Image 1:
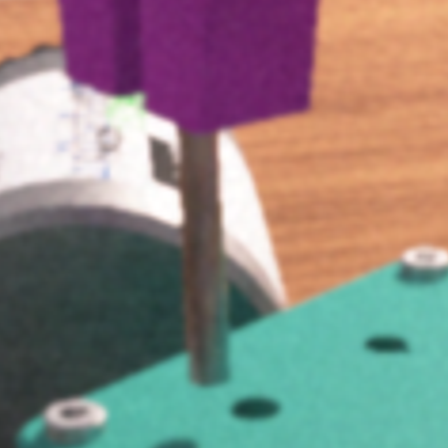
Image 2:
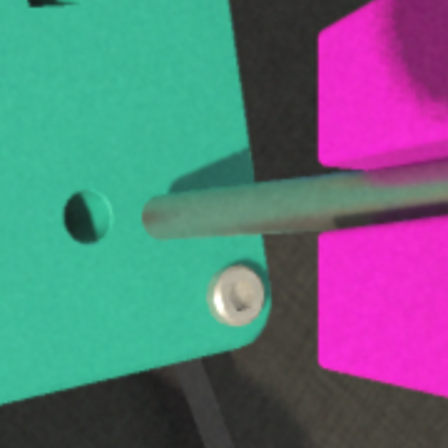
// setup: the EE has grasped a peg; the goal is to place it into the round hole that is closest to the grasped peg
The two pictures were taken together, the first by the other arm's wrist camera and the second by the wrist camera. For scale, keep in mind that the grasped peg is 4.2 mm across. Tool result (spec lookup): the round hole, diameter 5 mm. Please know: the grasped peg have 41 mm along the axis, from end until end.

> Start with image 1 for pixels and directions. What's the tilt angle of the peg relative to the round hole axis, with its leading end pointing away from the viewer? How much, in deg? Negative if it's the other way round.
-2
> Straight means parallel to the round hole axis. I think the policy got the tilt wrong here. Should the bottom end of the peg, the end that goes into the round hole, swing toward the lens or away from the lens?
away
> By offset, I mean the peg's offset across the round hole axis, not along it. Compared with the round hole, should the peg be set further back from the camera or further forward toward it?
Further back
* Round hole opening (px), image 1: (254, 408)
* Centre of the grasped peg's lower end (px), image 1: (209, 378)
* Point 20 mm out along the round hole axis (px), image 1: (250, 219)
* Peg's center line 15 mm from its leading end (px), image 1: (202, 232)
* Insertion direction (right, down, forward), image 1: [0.03, 0.95, 0.30]
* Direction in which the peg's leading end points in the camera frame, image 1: [0.04, 0.96, 0.28]
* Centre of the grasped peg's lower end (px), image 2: (161, 217)
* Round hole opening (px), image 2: (88, 216)
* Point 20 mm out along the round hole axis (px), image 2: (207, 196)
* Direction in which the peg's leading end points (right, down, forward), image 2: [-0.46, -0.05, 0.89]
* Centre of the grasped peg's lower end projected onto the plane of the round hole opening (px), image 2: (135, 221)
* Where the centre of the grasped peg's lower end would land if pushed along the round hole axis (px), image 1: (211, 422)
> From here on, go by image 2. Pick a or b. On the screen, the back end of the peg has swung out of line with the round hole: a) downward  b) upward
a
